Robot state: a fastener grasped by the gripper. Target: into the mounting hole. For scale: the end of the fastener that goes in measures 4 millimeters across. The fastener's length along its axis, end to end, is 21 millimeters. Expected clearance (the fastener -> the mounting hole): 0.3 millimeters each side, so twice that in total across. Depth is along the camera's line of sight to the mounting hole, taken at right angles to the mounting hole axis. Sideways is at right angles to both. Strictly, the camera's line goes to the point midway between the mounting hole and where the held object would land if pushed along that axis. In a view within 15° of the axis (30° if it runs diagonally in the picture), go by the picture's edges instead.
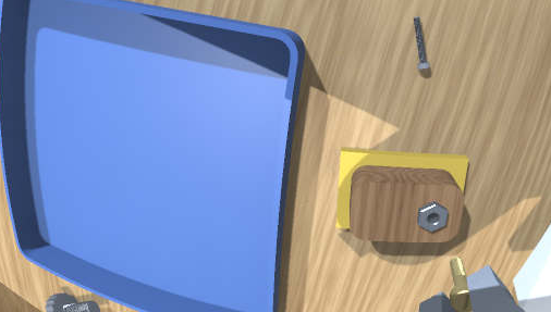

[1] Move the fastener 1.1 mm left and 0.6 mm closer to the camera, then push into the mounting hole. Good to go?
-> Not yet. Tilt the fastener's rear end 5.4 degrees right and 7.2 degrees farther from the camera, pivoting on its tip. Then make that move, and guide it straight in.
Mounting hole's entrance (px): (433, 218)
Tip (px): (456, 261)
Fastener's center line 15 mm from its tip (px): (462, 289)
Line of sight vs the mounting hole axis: 31.7 degrees
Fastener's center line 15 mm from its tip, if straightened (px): (469, 291)
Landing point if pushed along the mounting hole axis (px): (436, 219)
